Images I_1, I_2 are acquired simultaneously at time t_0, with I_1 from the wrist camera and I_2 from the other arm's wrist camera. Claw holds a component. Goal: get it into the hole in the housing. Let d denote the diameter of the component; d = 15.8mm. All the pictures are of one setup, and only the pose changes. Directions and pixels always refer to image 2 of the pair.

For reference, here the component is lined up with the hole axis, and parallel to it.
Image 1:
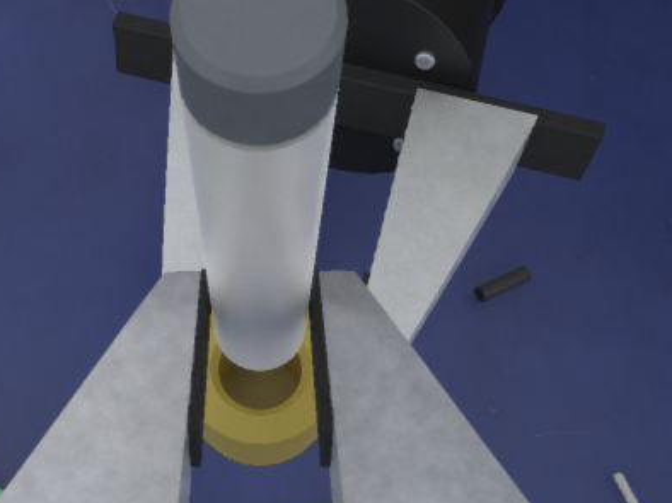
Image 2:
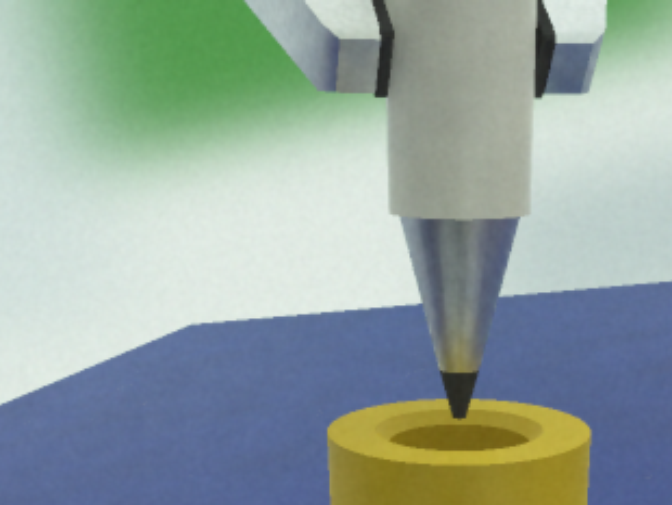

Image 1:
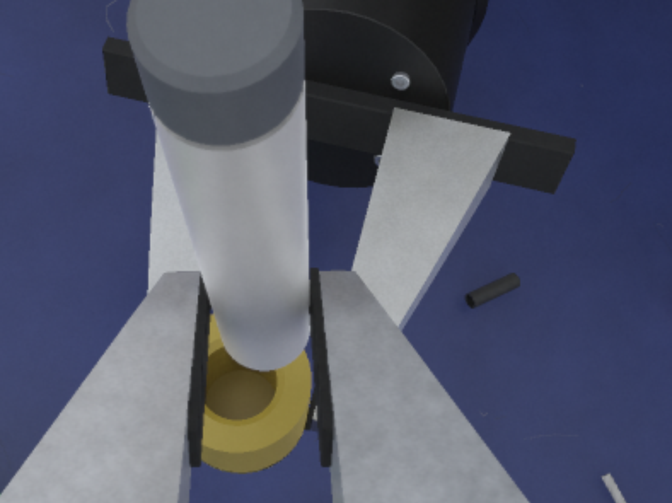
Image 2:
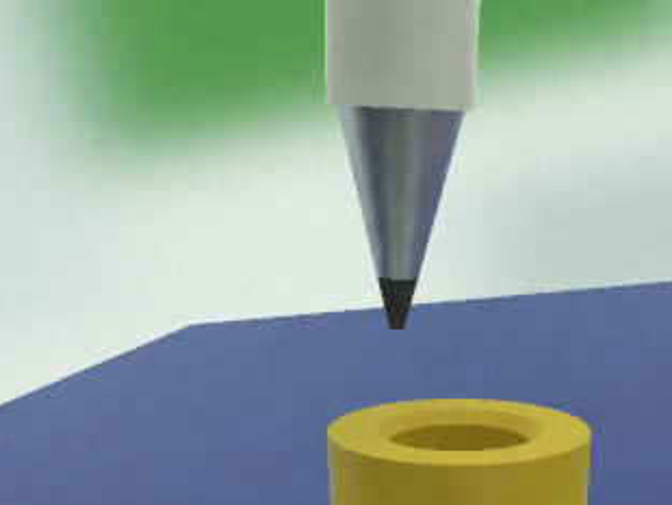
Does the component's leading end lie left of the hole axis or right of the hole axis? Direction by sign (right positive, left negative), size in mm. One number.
-7.2
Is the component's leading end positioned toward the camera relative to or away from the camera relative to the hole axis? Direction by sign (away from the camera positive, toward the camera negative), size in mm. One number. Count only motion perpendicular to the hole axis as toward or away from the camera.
-1.3
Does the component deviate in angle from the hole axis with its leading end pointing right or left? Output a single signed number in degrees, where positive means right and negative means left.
-2
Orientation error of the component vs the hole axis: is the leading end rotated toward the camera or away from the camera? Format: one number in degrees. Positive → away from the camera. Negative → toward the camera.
0
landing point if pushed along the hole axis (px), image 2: (398, 431)

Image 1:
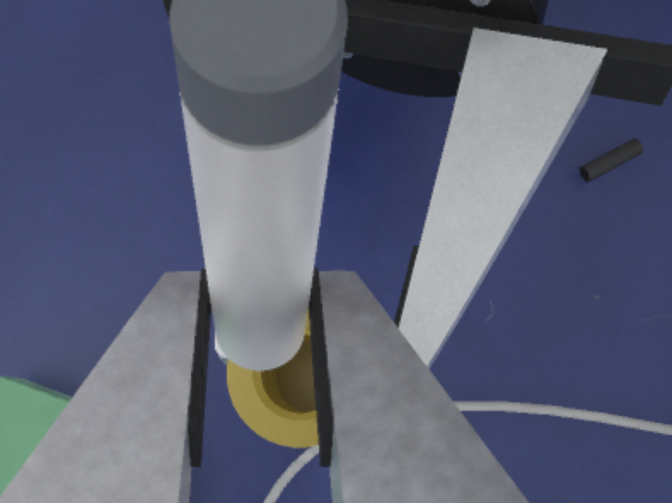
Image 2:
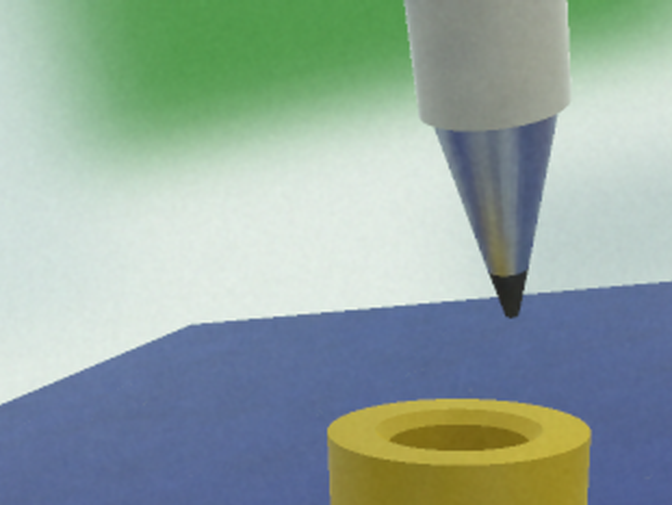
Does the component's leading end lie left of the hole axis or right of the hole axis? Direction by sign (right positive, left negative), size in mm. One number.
6.0
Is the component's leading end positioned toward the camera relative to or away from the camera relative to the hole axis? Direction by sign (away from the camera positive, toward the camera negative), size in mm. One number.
0.6
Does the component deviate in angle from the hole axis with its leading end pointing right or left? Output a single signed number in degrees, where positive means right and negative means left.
6
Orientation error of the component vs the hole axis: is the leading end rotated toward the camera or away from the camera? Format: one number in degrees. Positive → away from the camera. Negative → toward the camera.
16
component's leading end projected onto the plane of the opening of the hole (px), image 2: (509, 427)
